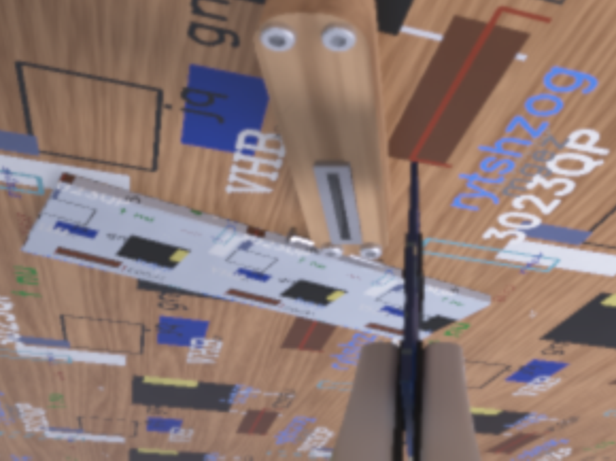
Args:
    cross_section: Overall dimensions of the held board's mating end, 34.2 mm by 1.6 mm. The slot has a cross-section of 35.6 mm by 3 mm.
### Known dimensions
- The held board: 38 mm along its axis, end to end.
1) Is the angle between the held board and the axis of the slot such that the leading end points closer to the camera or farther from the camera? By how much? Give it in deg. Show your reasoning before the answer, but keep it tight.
If it were straight, the held board would be seen about 64° from end-on
It's seen about 58° from end-on
Its tail end leans 64 - 58 = 6° closer to the camera, so its leading end points farther from the camera
=> Farther, 6°
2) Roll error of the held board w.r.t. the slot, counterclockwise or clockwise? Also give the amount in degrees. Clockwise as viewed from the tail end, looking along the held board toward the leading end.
Counterclockwise, 1°
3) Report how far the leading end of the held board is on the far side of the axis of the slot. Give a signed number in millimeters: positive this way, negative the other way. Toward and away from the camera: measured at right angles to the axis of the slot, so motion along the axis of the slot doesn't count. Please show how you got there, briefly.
Leading end at (416, 210), slot at (339, 208)
Gap along the axis ≈ 12.2 mm
Pushed straight in, it lands at (417, 159)
Its miss has a component of 53.6 px closer to the camera
Scale that way ≈ 2.06 px/mm
Offset = 53.6 / 2.06 = 26.0 mm
=> -26.0
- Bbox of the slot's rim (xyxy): [326, 172, 351, 239]
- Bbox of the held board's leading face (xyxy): [410, 160, 421, 252]
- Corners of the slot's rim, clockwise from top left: (326, 172), (338, 172), (351, 239), (340, 239)
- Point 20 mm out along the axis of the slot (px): (328, 291)
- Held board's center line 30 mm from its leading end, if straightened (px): (411, 374)
